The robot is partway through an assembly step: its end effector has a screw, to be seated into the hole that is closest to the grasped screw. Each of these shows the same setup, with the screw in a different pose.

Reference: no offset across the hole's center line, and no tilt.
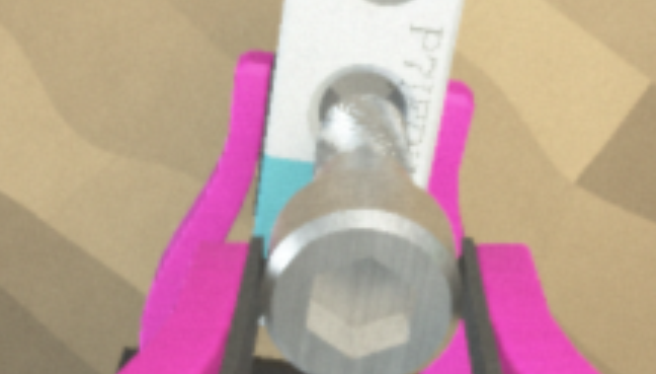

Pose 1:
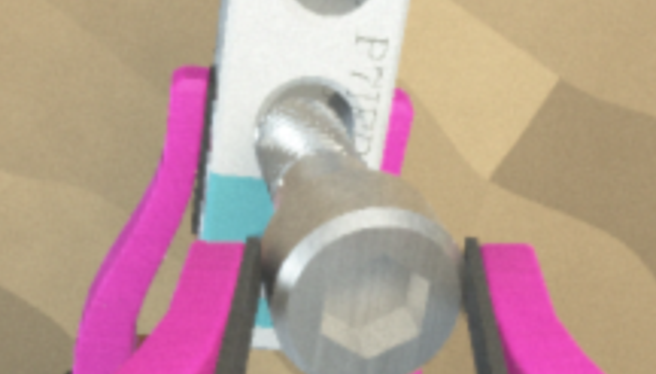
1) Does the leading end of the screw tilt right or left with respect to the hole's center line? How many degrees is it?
5 degrees left
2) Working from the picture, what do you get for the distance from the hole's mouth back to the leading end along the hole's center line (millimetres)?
7

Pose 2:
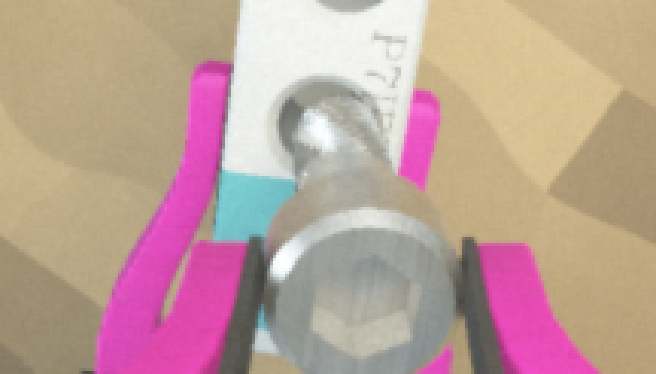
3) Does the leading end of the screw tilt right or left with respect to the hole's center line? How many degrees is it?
3 degrees left
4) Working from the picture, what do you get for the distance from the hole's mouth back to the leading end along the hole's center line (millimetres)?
1
